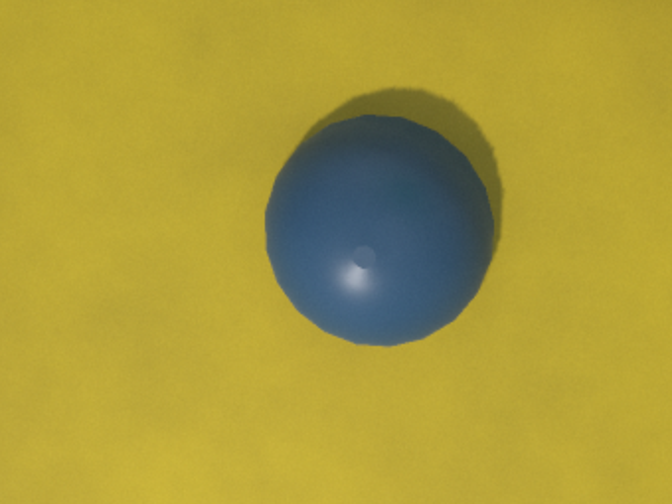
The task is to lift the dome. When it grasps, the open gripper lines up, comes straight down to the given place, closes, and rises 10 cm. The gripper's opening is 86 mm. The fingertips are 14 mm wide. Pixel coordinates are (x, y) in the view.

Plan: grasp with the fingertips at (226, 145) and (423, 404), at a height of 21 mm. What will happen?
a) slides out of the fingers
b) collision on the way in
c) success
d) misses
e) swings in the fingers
a
